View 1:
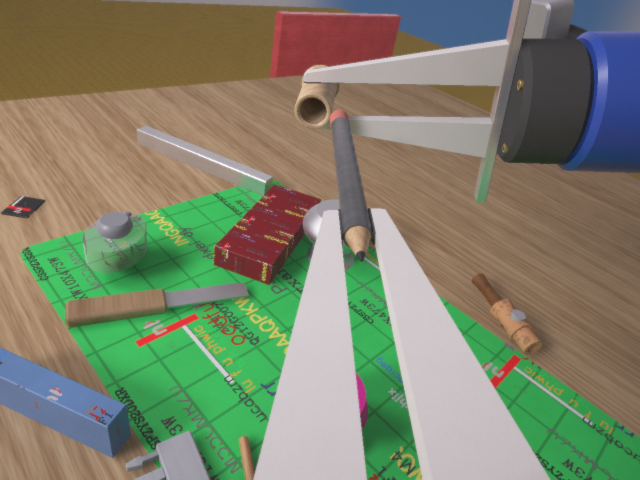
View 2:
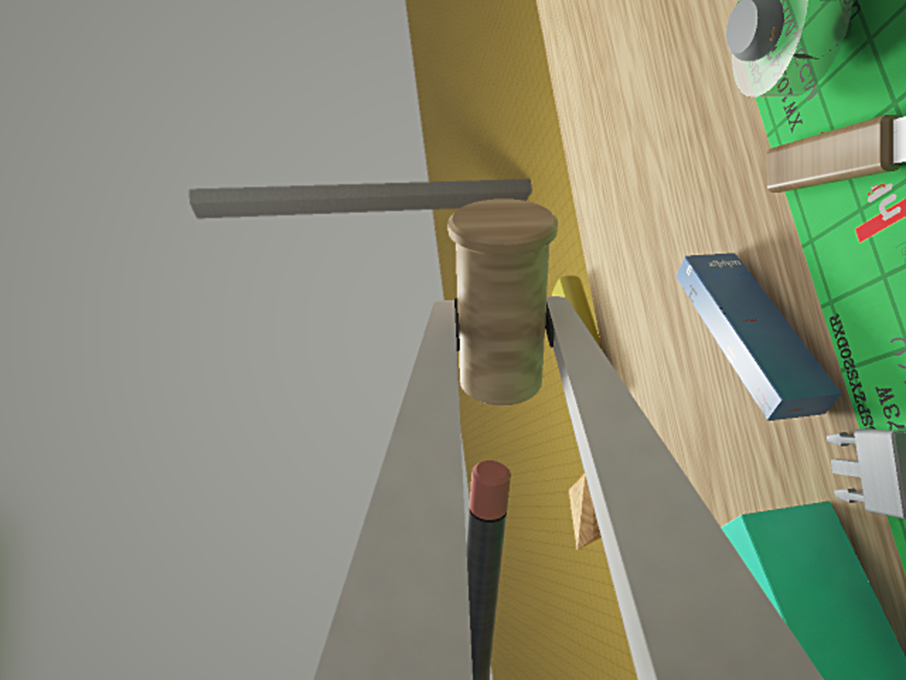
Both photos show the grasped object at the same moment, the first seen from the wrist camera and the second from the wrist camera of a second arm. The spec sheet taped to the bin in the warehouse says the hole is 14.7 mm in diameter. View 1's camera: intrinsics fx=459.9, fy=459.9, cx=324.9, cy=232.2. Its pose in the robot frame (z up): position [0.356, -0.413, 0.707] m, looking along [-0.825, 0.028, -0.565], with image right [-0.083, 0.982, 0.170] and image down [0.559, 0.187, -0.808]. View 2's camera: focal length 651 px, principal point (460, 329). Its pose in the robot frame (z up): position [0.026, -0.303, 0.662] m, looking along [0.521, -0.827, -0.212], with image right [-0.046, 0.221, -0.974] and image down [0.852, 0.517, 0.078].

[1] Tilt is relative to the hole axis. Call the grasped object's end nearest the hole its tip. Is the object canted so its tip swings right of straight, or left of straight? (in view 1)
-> Left
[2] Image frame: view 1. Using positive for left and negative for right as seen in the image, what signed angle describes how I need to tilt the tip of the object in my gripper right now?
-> -6°
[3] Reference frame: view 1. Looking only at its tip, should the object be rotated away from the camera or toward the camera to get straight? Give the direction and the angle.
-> Toward the camera, 6°
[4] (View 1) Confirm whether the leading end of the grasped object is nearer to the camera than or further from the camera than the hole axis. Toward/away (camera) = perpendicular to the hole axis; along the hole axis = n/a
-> Nearer
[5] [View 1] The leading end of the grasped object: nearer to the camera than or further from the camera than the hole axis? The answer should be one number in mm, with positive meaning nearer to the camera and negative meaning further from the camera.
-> 6.8
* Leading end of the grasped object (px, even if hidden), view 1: (339, 117)
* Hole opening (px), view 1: (312, 111)
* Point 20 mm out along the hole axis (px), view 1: (308, 128)
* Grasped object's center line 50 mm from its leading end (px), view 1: (345, 159)
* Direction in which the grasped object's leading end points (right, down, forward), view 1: [-0.03, -0.55, 0.83]
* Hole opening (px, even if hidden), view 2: (501, 380)
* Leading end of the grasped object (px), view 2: (491, 469)
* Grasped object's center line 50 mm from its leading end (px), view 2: (478, 622)
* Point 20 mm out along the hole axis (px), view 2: (500, 442)
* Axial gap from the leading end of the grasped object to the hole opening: 14.5 mm
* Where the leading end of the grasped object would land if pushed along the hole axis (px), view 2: (491, 422)
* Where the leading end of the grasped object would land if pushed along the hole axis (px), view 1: (341, 106)
